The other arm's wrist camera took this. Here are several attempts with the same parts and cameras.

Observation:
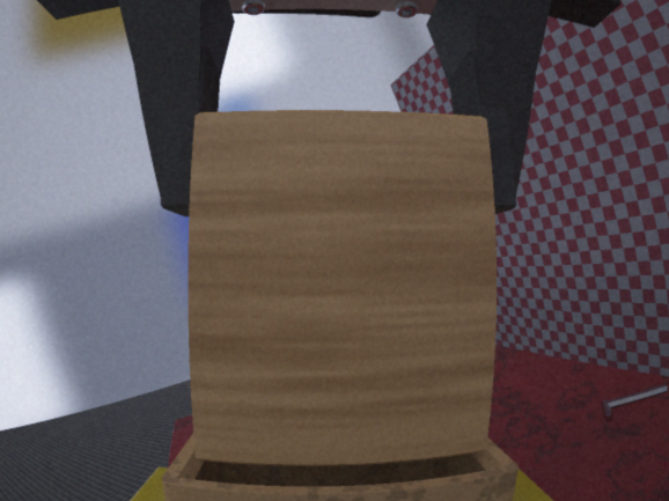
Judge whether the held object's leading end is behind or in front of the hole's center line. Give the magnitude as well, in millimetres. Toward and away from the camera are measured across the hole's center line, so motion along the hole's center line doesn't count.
0.0 mm
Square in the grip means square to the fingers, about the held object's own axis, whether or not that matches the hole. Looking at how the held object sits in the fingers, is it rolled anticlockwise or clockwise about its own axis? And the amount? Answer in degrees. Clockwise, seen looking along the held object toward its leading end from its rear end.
0°
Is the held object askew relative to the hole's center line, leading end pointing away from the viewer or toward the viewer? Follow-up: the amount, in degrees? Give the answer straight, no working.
0°
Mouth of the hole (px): (340, 453)
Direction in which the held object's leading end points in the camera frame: [0.00, 0.99, -0.11]
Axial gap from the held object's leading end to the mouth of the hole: 1.7 mm

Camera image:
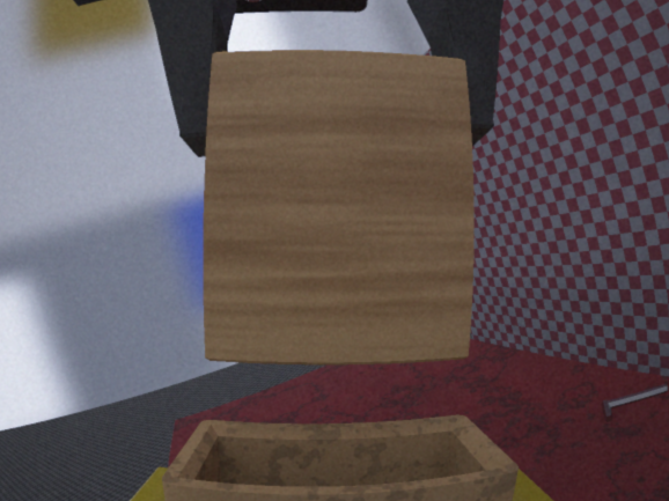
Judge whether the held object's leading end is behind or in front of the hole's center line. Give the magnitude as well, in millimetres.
8.5 mm behind
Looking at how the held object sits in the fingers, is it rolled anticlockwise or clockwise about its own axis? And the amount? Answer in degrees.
0°
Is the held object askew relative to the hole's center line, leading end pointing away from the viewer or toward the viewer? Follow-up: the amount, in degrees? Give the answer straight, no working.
4° away
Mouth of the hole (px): (340, 453)
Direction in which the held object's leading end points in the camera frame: [-0.01, 1.00, -0.03]
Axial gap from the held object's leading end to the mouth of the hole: 14.4 mm

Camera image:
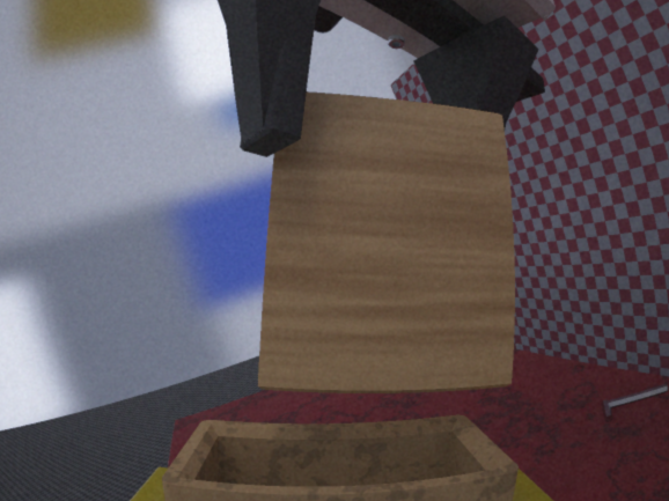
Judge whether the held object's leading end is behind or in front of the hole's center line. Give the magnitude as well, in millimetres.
8.4 mm behind
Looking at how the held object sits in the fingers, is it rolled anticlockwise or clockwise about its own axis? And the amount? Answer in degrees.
30° clockwise
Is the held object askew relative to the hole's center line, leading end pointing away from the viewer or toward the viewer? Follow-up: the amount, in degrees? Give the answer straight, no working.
7° toward
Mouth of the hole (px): (340, 453)
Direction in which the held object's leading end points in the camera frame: [-0.05, 0.97, -0.22]
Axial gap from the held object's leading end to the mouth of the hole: 8.6 mm

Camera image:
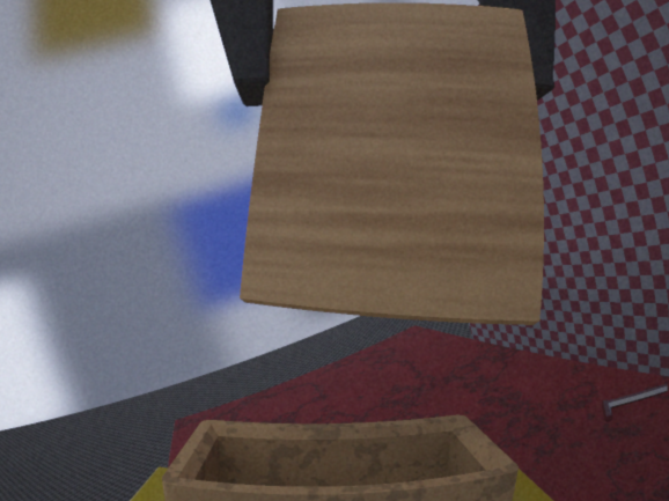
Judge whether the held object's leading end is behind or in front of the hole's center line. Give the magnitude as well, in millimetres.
1.4 mm behind
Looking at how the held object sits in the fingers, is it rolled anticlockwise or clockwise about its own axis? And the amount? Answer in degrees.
13° clockwise
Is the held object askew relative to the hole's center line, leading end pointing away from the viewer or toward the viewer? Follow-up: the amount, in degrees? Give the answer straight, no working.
3° toward
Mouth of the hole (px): (340, 453)
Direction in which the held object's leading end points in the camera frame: [-0.09, 0.99, -0.15]
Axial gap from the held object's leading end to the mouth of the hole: 21.5 mm

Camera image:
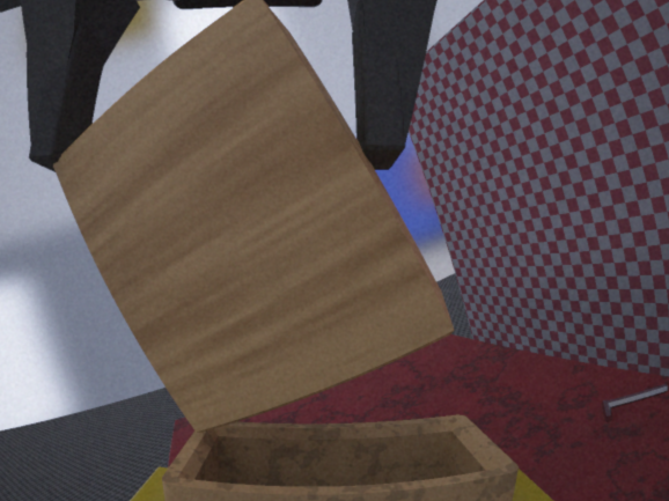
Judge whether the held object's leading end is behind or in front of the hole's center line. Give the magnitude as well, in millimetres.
0.3 mm behind
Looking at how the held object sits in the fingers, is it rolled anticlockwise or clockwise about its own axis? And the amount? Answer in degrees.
15° clockwise
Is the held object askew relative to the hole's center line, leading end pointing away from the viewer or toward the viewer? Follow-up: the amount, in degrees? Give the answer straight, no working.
7° away
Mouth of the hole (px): (340, 453)
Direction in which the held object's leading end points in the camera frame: [0.50, 0.87, -0.01]
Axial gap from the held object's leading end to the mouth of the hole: 13.3 mm

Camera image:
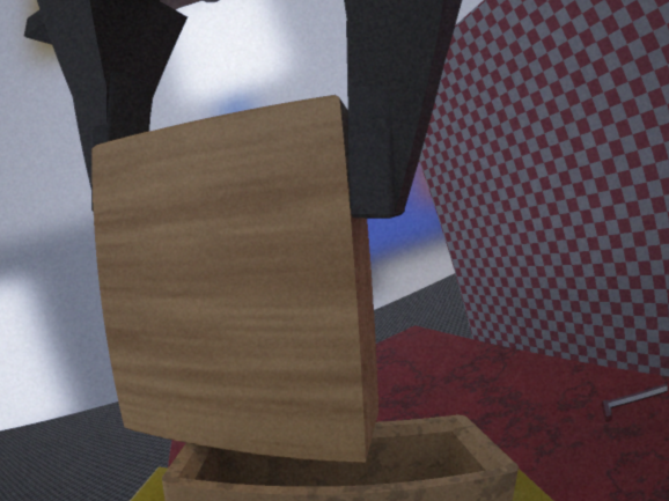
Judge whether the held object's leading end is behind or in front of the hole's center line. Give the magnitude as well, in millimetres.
5.1 mm behind
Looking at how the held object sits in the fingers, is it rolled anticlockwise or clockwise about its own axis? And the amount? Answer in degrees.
6° anticlockwise
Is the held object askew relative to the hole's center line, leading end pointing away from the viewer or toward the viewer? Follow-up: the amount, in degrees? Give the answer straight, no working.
5° away
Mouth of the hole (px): (340, 453)
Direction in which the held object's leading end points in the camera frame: [0.08, 1.00, -0.02]
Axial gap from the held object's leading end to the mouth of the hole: 1.9 mm

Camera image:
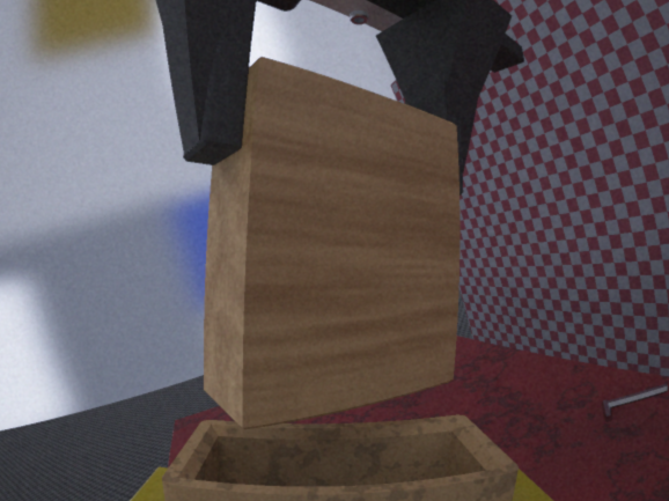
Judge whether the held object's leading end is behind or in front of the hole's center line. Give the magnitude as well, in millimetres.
6.2 mm behind
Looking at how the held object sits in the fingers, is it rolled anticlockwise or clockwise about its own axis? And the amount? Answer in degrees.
0°
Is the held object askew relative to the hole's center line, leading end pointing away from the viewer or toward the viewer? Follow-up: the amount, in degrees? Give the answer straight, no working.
0°
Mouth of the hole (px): (340, 453)
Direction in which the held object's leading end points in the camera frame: [-0.04, 0.99, -0.11]
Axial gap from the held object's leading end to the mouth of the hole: 7.8 mm

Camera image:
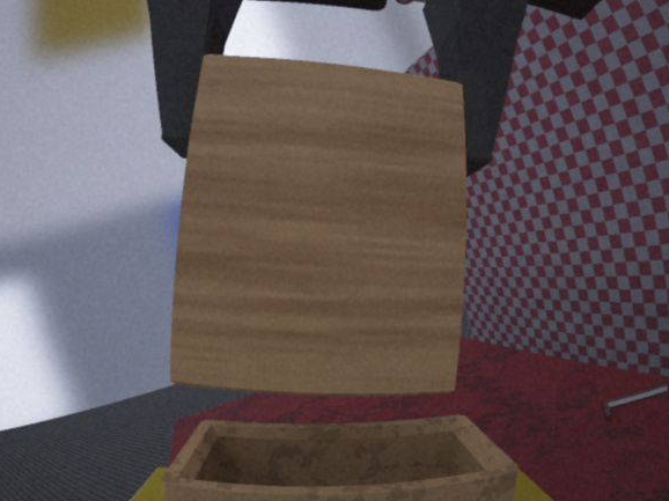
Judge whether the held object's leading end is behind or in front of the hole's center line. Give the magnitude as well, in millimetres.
3.1 mm behind
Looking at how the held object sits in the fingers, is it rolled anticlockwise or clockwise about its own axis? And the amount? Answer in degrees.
5° anticlockwise
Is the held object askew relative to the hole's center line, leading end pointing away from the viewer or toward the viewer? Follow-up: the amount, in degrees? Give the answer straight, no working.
1° toward
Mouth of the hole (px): (340, 453)
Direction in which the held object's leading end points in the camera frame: [-0.07, 0.99, -0.13]
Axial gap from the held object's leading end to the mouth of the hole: 10.8 mm
